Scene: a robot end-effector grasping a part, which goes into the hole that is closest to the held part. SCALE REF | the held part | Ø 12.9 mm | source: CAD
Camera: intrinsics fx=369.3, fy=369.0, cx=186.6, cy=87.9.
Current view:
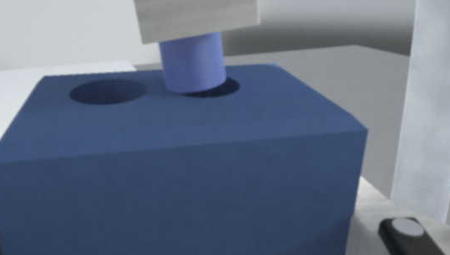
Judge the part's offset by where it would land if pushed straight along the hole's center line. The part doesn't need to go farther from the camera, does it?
Yes, it does.
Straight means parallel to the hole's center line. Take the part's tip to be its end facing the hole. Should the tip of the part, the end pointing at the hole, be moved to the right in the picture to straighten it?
No
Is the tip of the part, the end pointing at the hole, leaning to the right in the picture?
Yes
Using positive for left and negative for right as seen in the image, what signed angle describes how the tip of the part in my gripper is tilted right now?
-8.5°
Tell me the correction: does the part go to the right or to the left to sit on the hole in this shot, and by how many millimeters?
To the right, 2 millimeters
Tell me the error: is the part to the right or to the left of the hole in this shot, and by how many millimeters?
To the left, 2 millimeters
